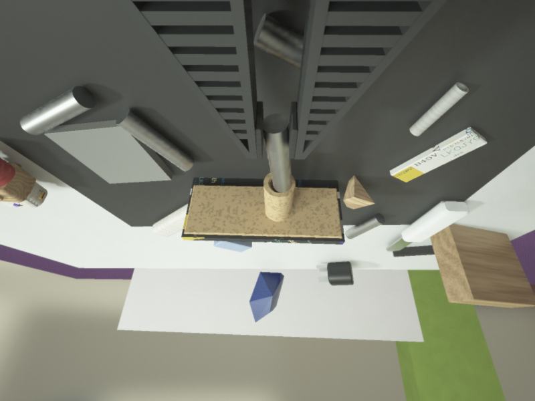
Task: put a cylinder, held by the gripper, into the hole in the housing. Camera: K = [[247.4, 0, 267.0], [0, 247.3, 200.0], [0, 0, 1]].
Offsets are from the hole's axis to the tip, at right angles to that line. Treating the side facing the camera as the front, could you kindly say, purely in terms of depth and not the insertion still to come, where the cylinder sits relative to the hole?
In front of it

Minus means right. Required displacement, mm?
1.8 mm

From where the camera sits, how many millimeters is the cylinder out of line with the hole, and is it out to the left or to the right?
1.8 mm, to the right

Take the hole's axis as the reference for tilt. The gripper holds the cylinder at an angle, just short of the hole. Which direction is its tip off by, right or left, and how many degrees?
Right, 6 degrees
